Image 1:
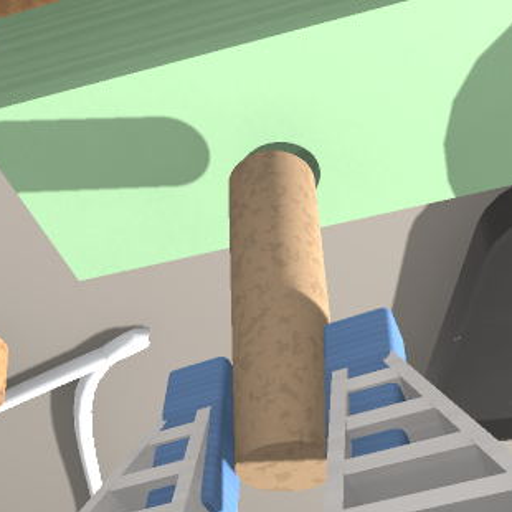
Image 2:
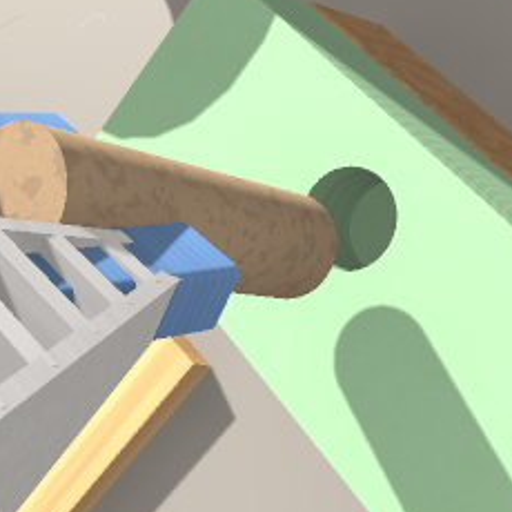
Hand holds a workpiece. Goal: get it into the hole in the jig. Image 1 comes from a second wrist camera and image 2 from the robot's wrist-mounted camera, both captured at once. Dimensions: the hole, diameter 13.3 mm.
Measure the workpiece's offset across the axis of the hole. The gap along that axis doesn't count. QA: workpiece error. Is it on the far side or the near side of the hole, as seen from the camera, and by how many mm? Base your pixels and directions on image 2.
Far side, 2.6 mm
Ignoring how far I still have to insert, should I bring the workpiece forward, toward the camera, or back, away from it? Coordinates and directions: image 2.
I should bring it forward.
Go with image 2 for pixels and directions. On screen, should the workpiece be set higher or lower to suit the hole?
higher
